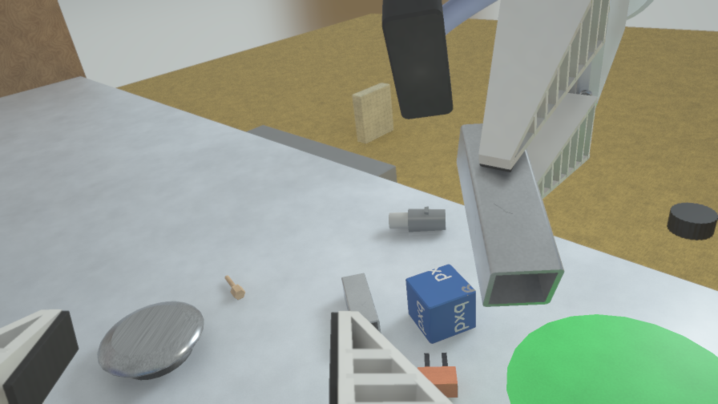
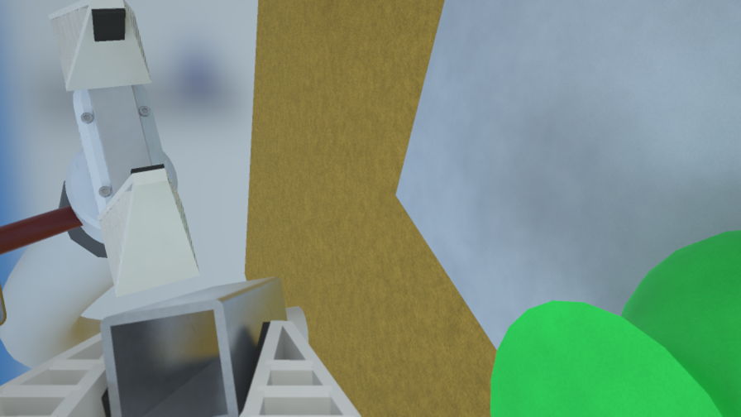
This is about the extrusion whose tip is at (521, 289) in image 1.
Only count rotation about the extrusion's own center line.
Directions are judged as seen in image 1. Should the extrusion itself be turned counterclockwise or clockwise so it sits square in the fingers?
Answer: counterclockwise
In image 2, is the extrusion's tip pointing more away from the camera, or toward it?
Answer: away
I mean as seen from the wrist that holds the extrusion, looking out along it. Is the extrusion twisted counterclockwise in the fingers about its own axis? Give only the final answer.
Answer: yes
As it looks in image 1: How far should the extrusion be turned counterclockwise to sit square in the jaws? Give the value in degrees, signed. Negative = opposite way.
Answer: +9.8
